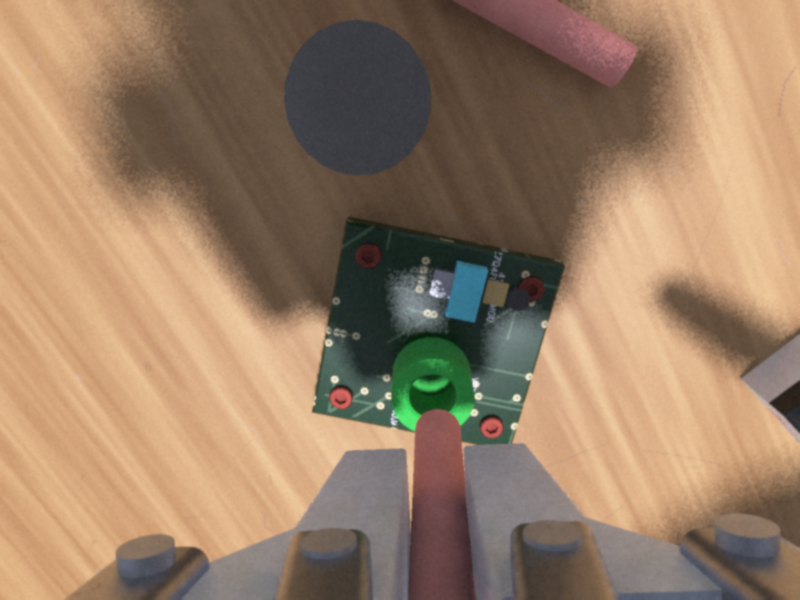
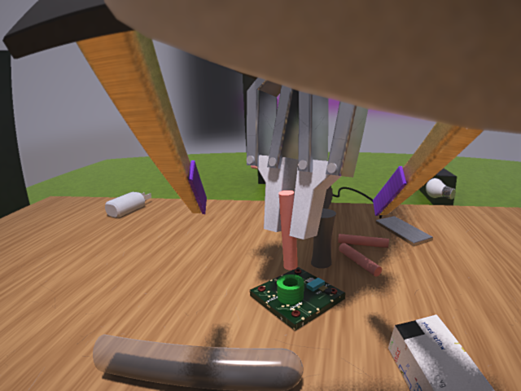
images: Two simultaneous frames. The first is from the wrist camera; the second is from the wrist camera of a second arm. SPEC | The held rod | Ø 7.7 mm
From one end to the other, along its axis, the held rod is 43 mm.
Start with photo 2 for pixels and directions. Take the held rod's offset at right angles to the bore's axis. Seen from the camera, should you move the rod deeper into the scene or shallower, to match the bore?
Deeper
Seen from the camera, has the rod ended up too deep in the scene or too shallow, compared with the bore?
Too shallow
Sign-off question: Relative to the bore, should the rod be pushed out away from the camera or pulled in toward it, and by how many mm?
Out away from the camera, 0.7 mm
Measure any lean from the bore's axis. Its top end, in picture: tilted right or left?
left
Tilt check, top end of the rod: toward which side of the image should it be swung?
Right
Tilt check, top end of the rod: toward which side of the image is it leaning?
Left
